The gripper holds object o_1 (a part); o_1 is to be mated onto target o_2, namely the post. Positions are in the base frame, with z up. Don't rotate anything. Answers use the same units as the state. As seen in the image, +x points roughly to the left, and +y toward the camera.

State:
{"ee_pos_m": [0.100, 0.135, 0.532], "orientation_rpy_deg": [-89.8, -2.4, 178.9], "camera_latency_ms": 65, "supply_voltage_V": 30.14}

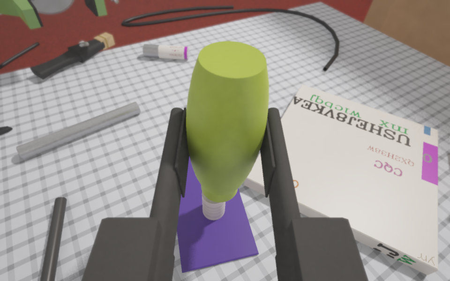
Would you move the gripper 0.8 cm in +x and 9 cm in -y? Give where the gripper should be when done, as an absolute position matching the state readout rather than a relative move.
[0.108, 0.045, 0.532]
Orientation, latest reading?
[-89.8, -2.4, 178.9]
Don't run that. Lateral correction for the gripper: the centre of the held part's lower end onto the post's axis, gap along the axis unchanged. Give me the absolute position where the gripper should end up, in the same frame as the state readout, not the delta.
[0.103, 0.134, 0.532]
